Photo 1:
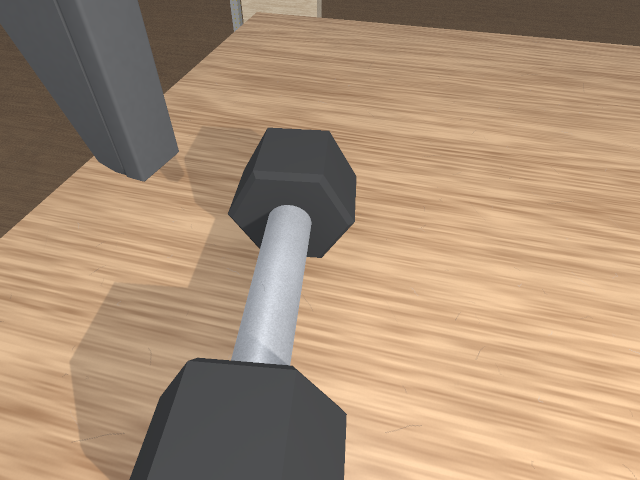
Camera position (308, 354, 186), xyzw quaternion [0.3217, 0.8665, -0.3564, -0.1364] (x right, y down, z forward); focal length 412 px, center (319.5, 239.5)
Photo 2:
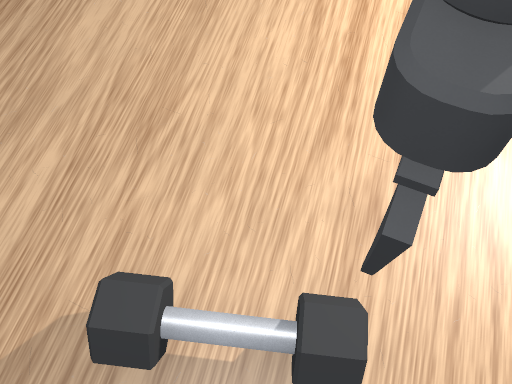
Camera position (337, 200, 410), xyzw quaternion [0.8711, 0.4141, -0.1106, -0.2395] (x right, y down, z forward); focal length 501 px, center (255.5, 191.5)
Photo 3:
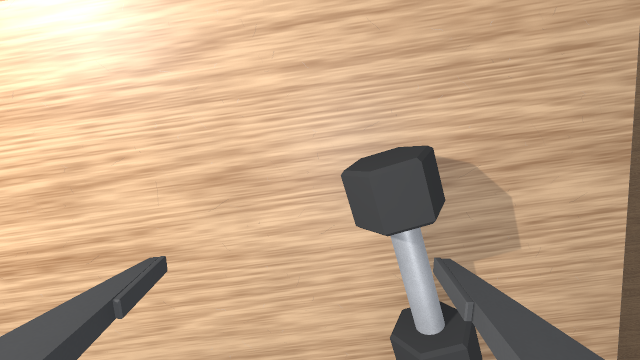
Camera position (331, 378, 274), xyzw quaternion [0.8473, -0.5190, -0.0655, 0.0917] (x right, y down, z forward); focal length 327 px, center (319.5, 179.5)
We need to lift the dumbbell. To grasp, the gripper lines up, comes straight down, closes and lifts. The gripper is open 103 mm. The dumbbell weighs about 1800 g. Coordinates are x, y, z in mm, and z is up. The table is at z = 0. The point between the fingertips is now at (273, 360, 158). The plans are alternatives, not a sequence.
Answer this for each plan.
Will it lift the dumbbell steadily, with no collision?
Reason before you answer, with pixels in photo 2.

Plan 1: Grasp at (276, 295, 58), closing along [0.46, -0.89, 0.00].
Open fingertips: (274, 382) and (326, 252)
Their height above the table: 58 mm
Way in: clear.
The fingers overlap it by 4 mm from their tips.
They meet a corner or a slope.
That's too steep for friction to hold.
Answer: No

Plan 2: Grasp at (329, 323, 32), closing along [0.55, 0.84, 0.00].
Open fingertips: (305, 362) and (442, 347)
Their height above the table: 32 mm
Way in: a finger hits the dumbbell at (308, 349).
Answer: No
